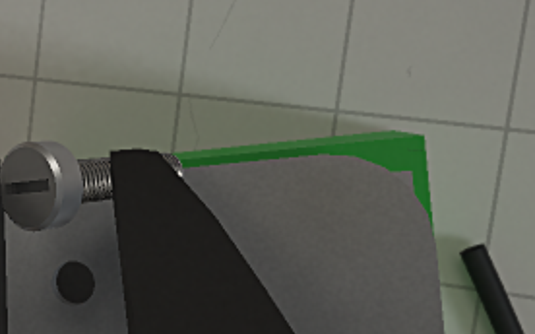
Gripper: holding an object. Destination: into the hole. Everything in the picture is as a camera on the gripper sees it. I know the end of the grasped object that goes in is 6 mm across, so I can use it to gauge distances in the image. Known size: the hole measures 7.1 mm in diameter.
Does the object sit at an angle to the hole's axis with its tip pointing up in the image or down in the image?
up
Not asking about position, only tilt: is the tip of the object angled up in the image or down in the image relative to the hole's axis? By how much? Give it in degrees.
up, 5°
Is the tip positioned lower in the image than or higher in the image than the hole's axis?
higher
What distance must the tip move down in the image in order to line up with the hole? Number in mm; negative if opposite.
+17
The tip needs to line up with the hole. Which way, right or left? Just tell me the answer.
left
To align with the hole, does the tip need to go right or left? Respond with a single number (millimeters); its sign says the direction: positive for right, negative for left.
-16
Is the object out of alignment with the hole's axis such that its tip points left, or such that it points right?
right
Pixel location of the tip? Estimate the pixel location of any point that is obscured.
(167, 171)
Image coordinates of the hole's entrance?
(73, 283)
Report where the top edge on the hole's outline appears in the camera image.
(73, 261)
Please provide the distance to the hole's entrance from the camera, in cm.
14.8 cm
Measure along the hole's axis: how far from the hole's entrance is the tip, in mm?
3 mm
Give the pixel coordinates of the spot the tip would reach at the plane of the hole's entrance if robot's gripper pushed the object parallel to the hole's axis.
(170, 172)
